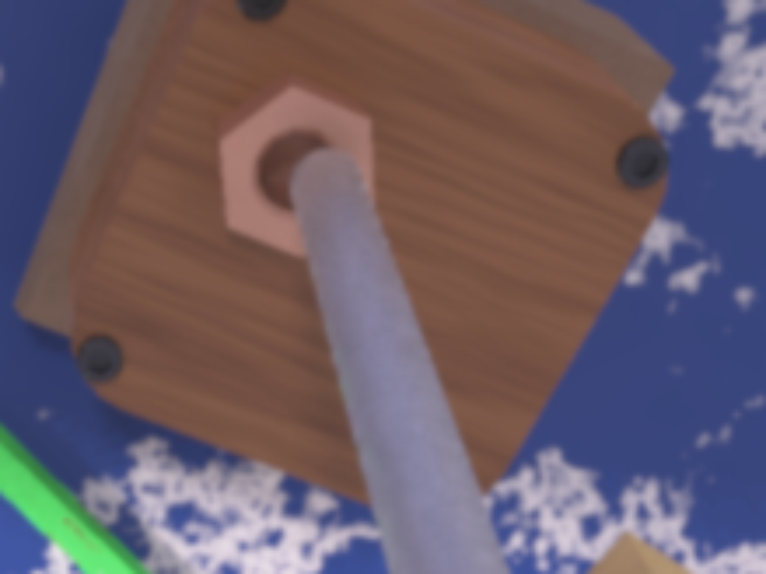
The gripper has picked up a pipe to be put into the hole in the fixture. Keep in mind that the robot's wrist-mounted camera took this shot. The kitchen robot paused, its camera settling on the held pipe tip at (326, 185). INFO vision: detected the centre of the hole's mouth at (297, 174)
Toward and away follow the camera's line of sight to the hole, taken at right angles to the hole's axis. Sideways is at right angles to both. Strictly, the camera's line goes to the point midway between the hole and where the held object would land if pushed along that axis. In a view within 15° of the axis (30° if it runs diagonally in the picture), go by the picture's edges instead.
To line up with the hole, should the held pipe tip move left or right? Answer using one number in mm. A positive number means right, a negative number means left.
-2.6

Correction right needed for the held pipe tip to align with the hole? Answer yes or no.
No

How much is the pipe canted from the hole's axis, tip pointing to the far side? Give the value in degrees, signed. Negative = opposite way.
0

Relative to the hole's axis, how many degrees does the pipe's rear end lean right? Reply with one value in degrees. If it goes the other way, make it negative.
-1
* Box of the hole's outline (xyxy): [258, 134, 336, 213]
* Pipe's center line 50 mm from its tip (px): (377, 348)
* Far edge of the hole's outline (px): (311, 209)
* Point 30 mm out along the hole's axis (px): (327, 257)
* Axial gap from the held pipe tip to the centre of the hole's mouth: 5.0 mm
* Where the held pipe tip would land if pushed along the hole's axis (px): (321, 172)
